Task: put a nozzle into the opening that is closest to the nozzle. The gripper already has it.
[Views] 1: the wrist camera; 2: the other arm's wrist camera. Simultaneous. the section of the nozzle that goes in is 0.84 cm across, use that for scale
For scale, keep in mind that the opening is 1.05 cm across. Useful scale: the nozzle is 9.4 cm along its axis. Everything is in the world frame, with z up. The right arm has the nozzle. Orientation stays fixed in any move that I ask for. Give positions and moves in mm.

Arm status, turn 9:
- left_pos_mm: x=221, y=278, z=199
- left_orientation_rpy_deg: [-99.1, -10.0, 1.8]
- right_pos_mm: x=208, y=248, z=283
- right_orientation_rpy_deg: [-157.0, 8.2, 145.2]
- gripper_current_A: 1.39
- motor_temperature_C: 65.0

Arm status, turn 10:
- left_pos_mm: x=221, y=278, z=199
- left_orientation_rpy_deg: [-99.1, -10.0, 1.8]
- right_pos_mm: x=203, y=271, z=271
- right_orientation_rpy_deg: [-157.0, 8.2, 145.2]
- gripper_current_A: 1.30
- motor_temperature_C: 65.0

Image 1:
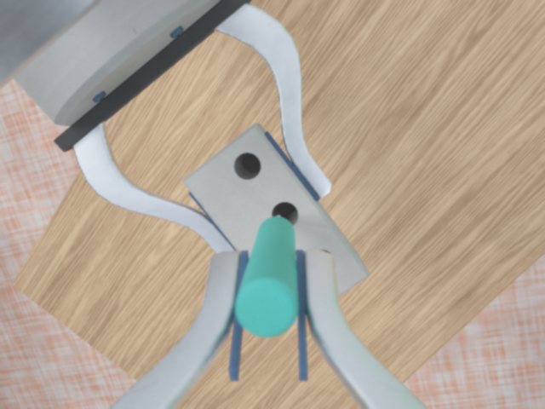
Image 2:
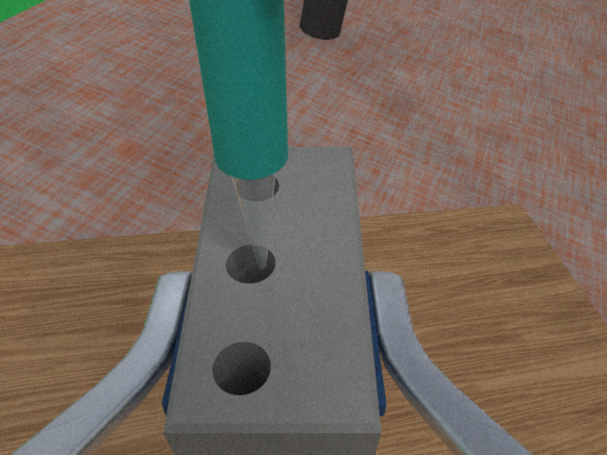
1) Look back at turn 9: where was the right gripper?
x=208, y=248, z=283
